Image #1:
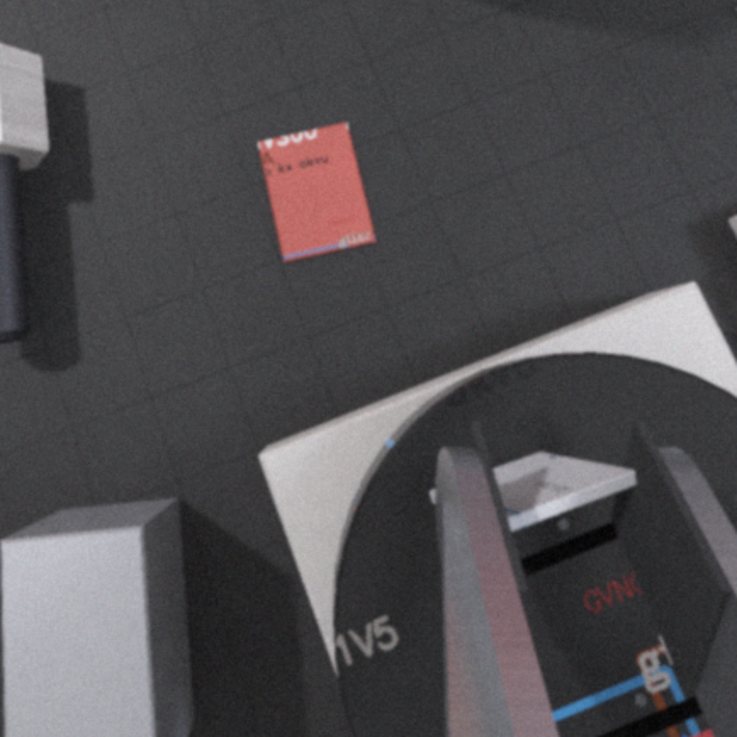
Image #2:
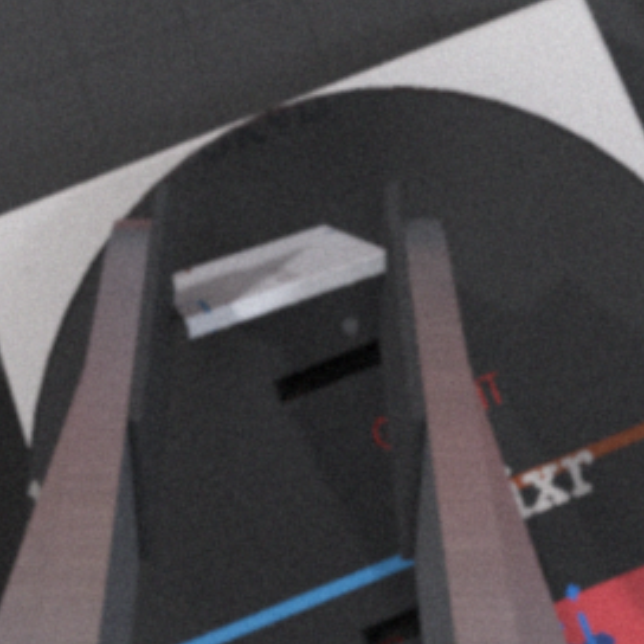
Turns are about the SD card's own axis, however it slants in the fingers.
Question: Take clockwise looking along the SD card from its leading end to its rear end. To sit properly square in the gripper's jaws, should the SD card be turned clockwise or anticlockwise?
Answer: Anticlockwise

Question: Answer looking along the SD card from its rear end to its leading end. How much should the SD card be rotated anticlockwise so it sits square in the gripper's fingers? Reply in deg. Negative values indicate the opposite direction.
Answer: -16

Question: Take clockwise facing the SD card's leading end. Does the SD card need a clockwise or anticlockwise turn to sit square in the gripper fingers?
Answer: Anticlockwise

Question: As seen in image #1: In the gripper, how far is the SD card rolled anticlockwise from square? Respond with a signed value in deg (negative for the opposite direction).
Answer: 16
